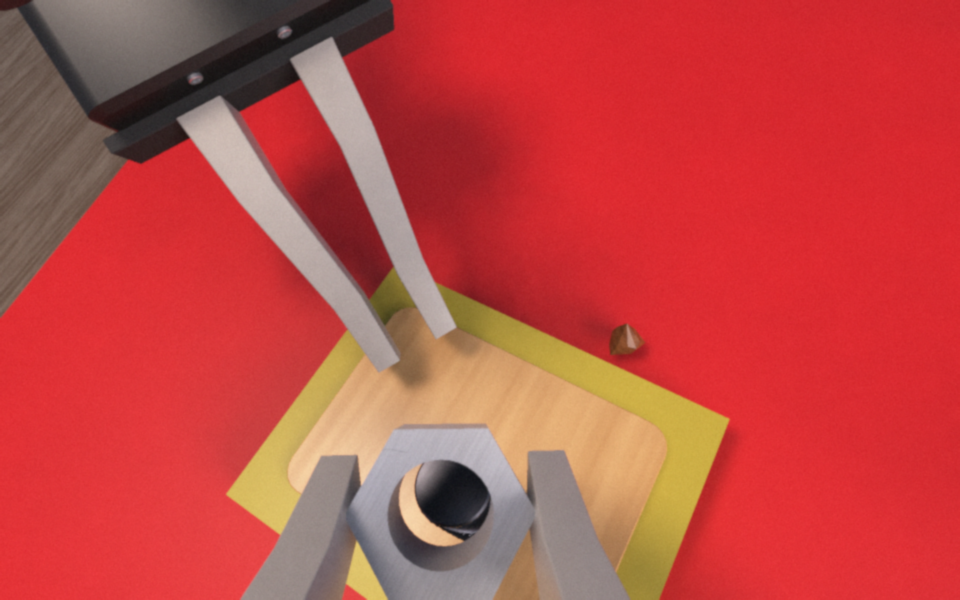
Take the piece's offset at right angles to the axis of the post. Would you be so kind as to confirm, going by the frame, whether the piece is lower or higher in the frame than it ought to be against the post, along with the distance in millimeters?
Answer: Lower, 5.4 mm
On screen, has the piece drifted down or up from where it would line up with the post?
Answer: Down
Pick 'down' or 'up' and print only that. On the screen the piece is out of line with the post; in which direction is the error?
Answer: down
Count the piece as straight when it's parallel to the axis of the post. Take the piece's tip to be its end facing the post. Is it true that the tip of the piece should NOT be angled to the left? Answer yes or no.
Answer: yes
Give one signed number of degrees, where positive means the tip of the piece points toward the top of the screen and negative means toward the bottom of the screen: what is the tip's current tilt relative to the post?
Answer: 19
